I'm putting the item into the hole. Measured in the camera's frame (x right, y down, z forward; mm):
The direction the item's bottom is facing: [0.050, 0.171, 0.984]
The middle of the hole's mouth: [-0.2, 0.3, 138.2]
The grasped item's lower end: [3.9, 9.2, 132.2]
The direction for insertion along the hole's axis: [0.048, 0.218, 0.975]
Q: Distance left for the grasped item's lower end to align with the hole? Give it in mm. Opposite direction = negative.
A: 4.3
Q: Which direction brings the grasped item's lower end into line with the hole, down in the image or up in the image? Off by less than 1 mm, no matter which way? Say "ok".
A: up
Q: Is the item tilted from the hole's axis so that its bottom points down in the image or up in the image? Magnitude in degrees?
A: up, 3 deg
